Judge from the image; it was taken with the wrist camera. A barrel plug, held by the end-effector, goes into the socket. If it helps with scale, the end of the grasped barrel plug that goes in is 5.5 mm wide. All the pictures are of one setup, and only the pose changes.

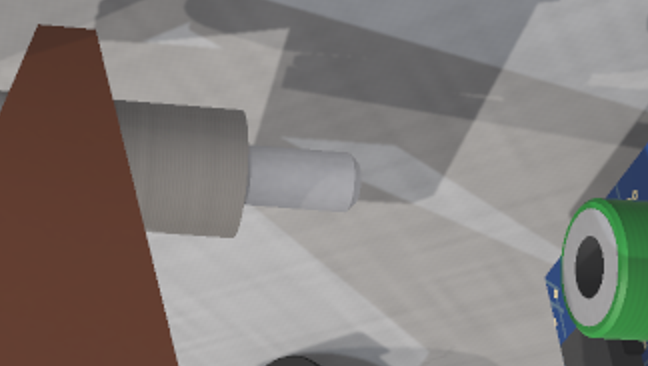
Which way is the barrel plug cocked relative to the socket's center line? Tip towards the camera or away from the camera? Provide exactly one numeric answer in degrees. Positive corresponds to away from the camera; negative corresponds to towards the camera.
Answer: -1
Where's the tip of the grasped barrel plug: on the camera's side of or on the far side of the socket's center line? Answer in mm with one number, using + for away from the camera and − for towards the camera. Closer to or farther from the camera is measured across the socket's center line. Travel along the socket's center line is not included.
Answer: 1.1
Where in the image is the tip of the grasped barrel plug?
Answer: (355, 183)

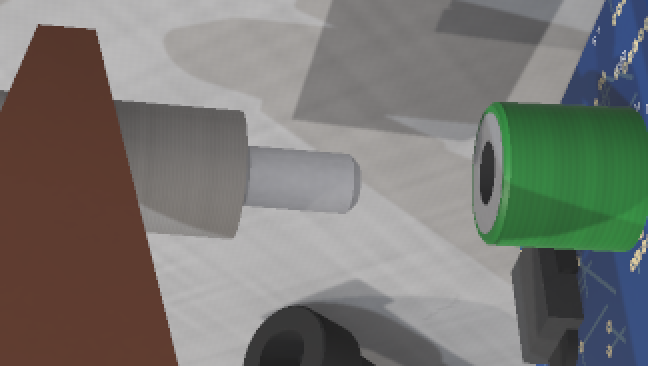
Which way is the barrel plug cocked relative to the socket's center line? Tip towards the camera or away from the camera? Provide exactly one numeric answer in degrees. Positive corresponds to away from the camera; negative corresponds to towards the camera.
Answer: 7
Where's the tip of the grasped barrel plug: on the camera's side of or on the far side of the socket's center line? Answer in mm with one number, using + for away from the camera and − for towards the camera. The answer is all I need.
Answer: 1.9
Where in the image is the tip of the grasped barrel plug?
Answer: (355, 184)

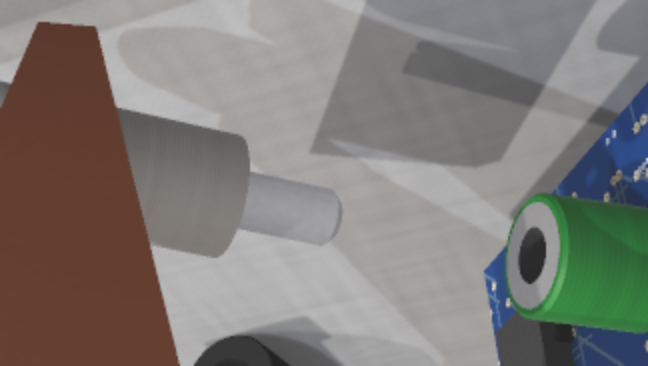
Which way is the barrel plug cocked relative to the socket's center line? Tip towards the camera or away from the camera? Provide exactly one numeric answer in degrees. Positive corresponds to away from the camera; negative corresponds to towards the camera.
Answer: 6
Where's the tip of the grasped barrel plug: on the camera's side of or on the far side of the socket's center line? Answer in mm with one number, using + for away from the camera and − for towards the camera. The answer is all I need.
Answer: -3.7
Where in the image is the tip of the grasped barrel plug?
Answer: (333, 219)

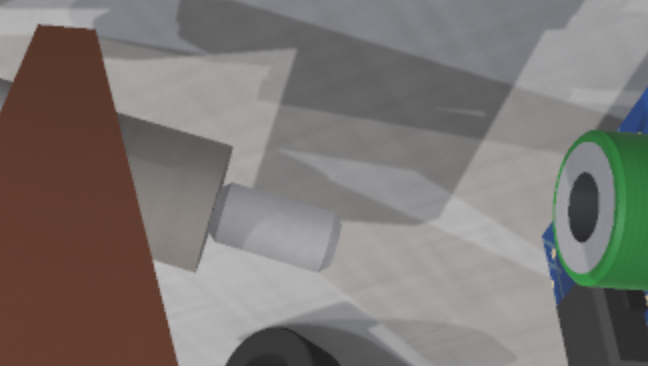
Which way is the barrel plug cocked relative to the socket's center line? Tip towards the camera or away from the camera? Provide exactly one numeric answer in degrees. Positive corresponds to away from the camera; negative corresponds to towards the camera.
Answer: -10
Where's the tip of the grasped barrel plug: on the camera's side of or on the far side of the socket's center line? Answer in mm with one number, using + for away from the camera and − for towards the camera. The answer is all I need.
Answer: 8.3
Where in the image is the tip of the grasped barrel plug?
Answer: (335, 245)

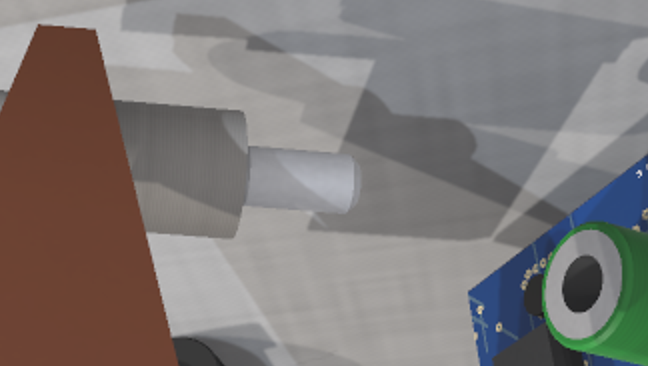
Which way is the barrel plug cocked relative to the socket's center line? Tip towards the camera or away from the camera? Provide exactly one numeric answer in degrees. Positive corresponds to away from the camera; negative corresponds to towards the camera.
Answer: -13
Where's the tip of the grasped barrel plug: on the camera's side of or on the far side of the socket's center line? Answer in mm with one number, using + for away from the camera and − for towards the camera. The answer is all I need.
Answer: 0.5
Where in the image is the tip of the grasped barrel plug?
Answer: (355, 184)
